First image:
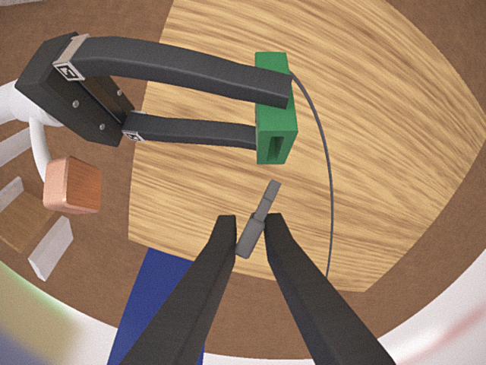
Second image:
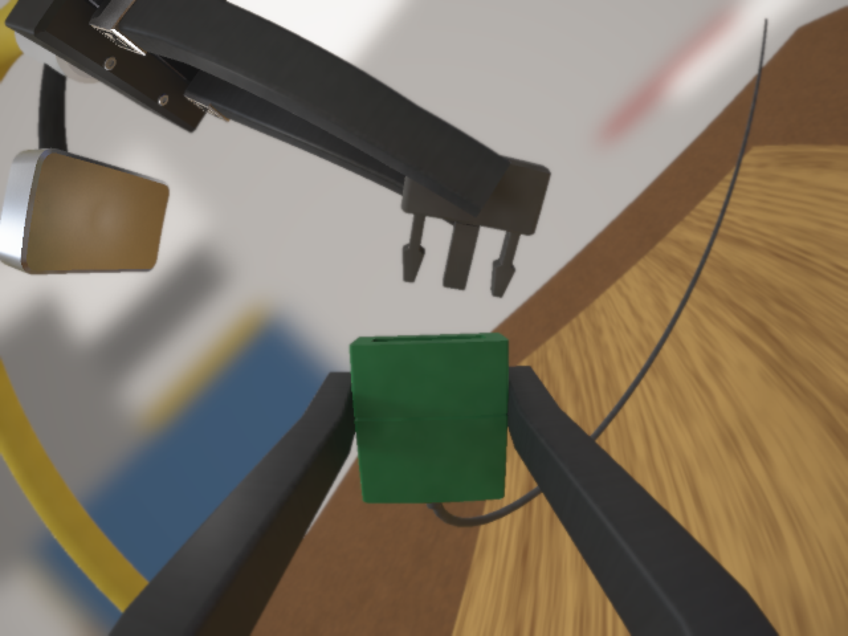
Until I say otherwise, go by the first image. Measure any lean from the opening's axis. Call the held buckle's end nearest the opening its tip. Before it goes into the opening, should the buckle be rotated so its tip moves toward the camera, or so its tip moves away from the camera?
It should be rotated so its tip moves away from the camera.

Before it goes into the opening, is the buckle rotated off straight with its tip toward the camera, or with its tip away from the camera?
It's rotated with its tip toward the camera.

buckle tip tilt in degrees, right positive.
28

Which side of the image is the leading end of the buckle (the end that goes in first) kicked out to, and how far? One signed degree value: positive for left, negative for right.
-28°

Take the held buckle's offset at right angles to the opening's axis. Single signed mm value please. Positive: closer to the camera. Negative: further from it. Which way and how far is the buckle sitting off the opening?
-7.6
